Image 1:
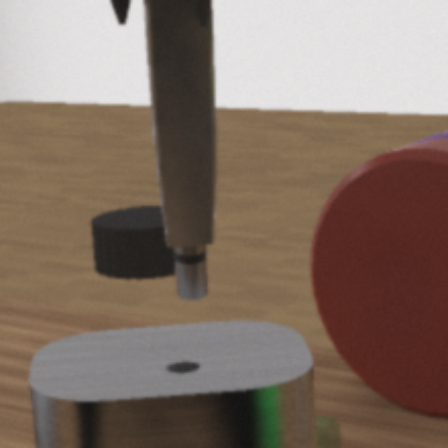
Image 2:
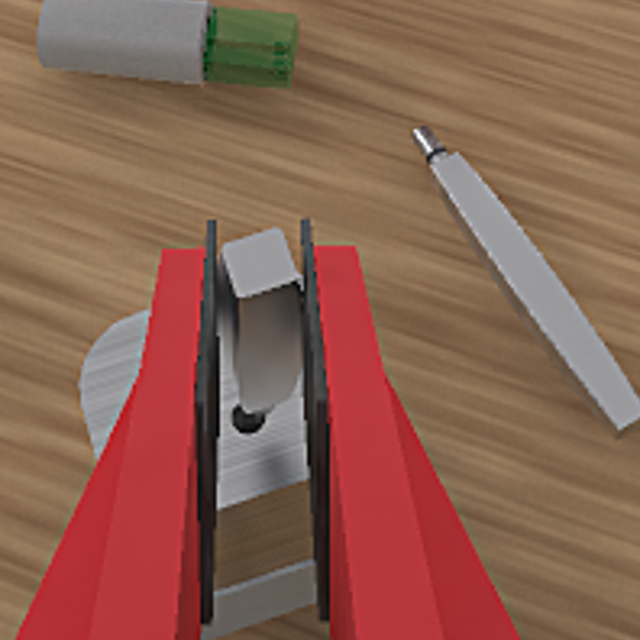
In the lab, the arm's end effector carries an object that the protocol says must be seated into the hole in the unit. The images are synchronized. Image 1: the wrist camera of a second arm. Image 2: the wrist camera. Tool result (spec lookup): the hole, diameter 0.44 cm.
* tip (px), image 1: (192, 293)
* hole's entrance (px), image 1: (182, 367)
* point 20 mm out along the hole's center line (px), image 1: (172, 212)
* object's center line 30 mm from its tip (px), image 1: (180, 55)
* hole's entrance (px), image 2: (248, 417)
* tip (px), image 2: (261, 399)
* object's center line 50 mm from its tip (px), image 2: (259, 293)
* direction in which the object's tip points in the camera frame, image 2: [0.00, 0.41, 0.91]
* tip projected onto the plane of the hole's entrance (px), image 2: (267, 429)
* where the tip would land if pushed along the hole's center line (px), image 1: (197, 372)
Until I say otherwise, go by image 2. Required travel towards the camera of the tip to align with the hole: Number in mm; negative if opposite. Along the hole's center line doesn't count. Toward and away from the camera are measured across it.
-2
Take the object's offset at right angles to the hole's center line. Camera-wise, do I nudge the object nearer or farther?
farther
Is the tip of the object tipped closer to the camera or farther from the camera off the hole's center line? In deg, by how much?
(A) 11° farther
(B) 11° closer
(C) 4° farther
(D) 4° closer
A
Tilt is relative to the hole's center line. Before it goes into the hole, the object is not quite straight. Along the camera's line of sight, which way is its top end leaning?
Toward the camera
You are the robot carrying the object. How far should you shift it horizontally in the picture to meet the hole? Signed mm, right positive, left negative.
-2 mm
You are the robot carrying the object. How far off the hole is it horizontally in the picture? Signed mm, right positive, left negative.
+2 mm
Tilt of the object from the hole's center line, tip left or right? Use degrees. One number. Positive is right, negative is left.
-2
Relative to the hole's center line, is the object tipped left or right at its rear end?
right
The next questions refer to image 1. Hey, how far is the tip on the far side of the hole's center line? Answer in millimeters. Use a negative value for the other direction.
-2
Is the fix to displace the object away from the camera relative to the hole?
Yes
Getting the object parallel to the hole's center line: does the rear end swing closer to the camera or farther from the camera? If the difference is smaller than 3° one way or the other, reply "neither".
farther
